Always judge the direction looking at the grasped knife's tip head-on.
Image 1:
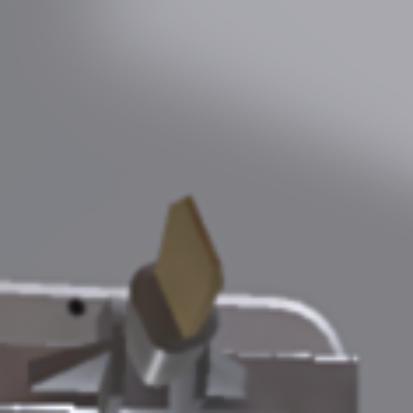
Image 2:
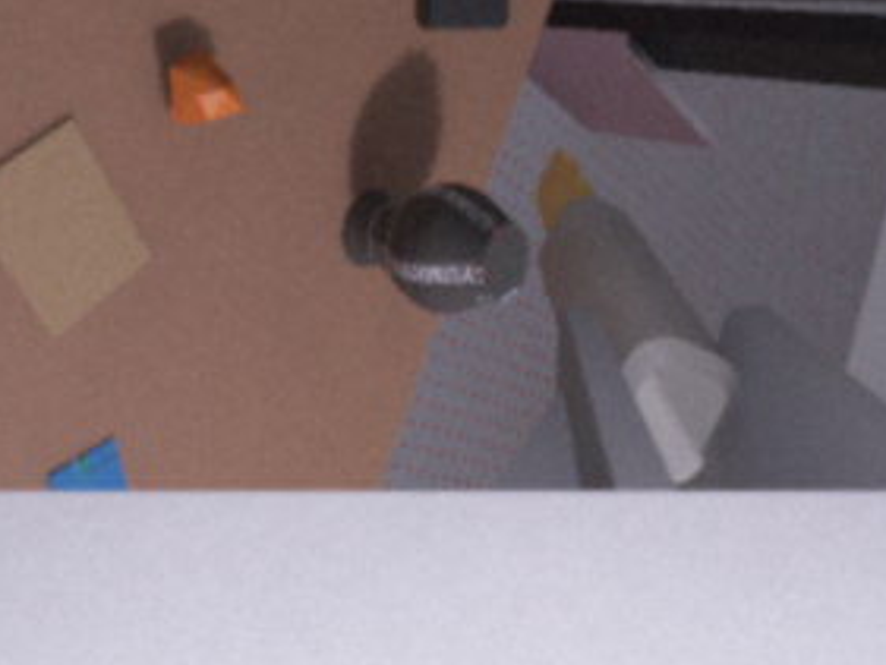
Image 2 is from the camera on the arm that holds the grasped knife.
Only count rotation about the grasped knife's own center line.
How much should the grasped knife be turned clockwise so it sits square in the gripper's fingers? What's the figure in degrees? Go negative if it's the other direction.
24.8
